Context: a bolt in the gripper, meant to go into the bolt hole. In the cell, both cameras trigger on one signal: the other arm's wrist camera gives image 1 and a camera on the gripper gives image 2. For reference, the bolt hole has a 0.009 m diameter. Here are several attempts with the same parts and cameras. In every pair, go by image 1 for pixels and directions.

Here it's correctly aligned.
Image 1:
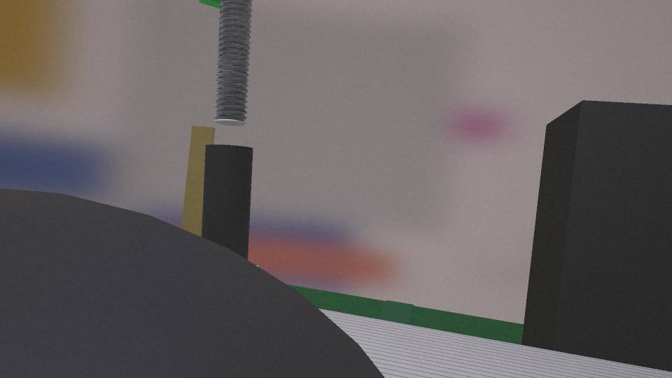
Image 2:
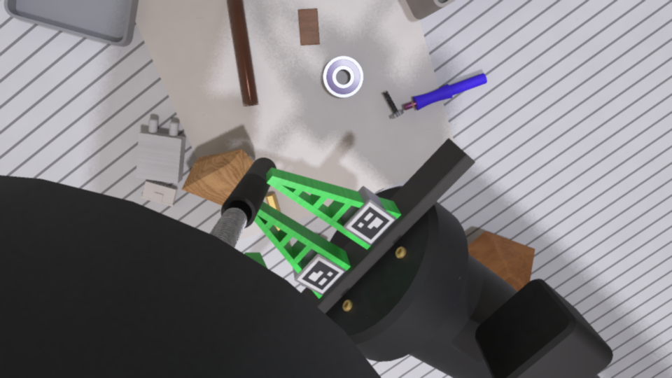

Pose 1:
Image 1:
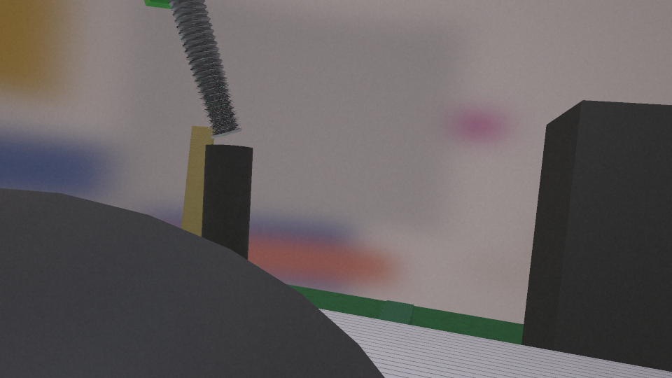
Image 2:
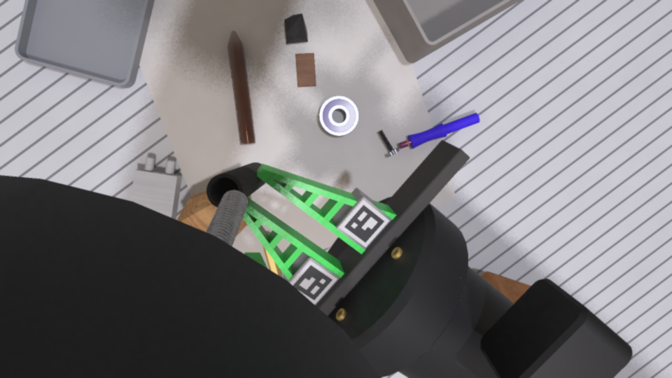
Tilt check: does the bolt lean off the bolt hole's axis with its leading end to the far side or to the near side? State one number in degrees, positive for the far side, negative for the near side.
8

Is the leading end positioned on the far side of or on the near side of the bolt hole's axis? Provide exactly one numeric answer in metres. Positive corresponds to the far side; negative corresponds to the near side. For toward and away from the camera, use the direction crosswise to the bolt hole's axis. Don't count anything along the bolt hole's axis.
-0.005
